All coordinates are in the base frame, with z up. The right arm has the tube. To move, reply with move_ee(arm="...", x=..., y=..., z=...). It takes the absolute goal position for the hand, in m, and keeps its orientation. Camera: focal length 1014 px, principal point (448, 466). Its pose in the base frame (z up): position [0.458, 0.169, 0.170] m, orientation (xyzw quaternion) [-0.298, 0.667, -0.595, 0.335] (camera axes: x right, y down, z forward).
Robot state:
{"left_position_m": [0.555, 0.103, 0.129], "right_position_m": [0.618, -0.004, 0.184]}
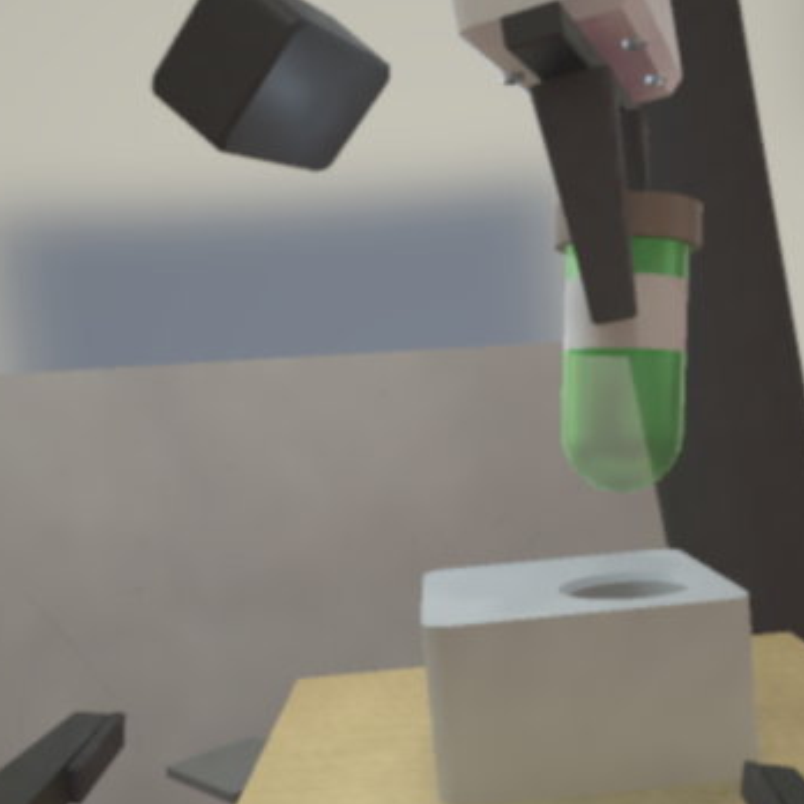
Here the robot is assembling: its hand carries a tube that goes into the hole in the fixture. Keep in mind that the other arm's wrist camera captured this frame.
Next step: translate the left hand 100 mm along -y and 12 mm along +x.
move_ee(arm="left", x=0.567, y=0.003, z=0.129)
